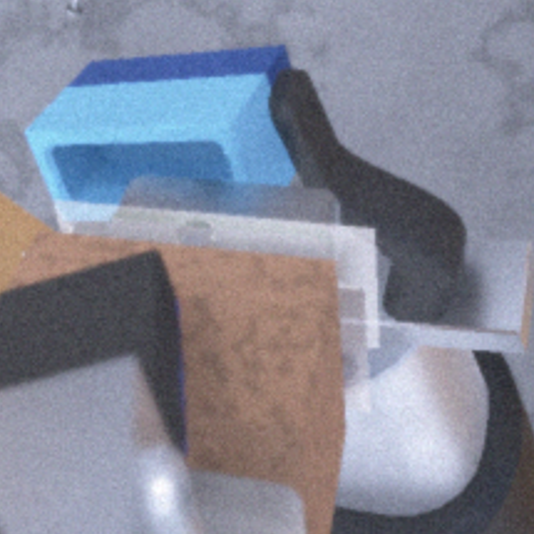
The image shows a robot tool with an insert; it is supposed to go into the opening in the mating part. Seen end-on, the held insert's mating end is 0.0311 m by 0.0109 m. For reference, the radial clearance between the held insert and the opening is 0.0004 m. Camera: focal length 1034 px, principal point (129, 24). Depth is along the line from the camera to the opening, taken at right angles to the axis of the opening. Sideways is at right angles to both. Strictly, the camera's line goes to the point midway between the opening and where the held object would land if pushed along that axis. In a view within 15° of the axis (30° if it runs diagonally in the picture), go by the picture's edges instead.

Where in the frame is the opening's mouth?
(139, 177)

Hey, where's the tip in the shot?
(234, 210)

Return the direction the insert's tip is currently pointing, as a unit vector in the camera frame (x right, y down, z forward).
[0.30, -0.48, 0.82]

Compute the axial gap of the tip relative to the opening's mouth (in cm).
0.34 cm

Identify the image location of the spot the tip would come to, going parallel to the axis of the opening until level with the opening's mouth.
(243, 196)

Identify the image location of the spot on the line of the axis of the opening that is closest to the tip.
(129, 190)

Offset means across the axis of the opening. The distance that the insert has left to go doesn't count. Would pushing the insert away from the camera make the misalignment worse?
No

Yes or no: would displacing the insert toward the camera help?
No

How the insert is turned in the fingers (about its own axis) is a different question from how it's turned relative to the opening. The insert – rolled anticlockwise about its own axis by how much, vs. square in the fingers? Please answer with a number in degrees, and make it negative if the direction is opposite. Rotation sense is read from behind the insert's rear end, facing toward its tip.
-12

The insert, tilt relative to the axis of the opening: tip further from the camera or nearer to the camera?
further

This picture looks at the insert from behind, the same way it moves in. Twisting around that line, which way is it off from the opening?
Clockwise.

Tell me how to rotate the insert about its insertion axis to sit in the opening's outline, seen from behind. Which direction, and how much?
Counterclockwise, 12 degrees

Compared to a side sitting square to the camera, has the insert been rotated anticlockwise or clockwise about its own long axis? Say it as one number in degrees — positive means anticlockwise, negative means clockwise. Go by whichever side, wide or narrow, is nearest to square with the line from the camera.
20
